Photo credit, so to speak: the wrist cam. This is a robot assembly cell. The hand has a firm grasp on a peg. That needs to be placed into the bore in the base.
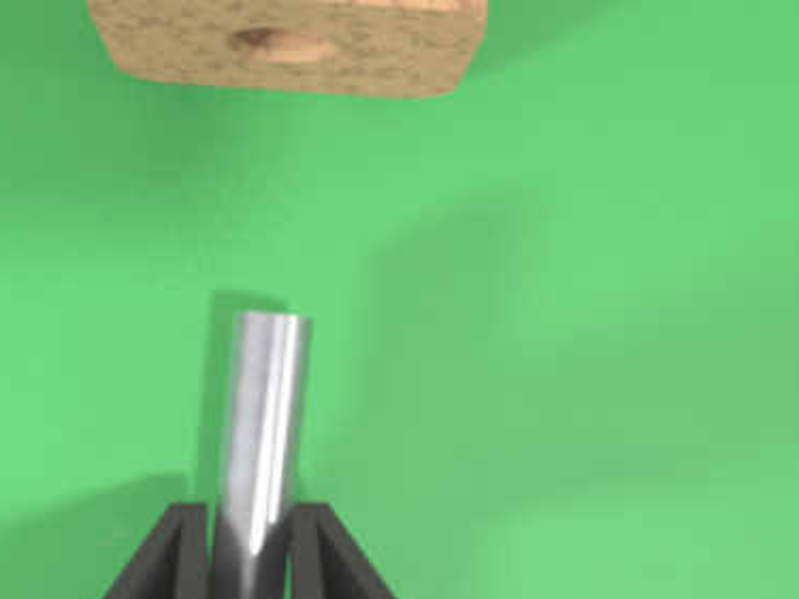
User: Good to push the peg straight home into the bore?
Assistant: No. Move the peg 1.1 mm left and 6.6 mm toward the camera. Then slide it straight in.
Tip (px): [274, 316]
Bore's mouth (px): [280, 45]
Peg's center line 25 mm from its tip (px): [246, 590]
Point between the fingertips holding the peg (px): [249, 544]
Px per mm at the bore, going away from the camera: 3.6
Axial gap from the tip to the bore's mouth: 21.2 mm
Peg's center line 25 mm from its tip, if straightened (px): [254, 591]
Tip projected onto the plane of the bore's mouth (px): [291, 68]
